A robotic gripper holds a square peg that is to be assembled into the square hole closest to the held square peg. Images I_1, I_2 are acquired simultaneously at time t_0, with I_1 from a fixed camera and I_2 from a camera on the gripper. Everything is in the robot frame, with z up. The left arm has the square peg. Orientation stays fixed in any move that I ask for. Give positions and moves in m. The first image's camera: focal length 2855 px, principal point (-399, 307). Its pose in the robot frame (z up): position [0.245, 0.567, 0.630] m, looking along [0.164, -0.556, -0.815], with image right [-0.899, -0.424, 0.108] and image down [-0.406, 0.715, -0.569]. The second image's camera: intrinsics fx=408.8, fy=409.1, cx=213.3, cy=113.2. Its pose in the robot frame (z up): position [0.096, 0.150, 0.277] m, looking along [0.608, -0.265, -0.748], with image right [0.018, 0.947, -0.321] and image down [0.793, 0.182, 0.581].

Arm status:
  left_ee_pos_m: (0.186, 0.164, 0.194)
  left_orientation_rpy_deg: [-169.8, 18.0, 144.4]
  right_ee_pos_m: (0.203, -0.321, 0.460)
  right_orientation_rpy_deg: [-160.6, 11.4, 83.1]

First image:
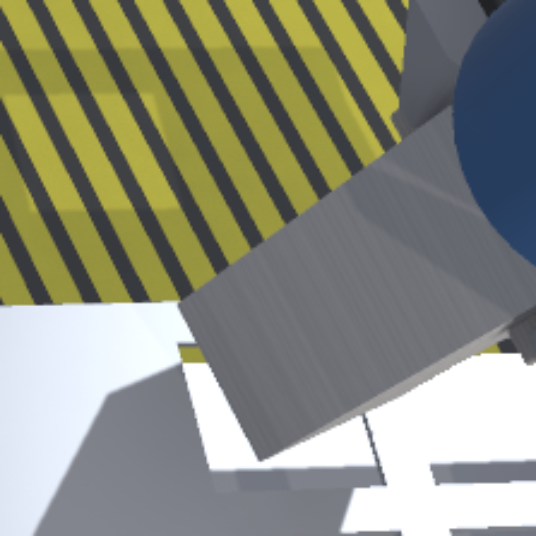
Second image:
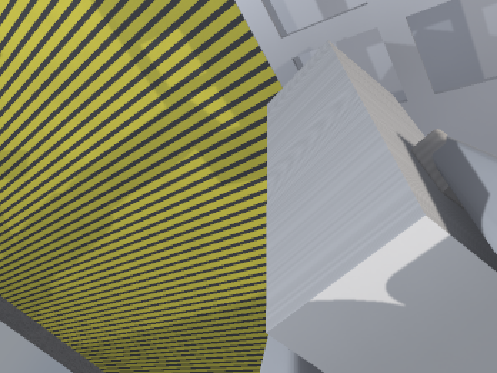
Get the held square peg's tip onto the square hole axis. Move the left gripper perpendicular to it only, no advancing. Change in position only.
(-0.005, 0.007, 0.000)
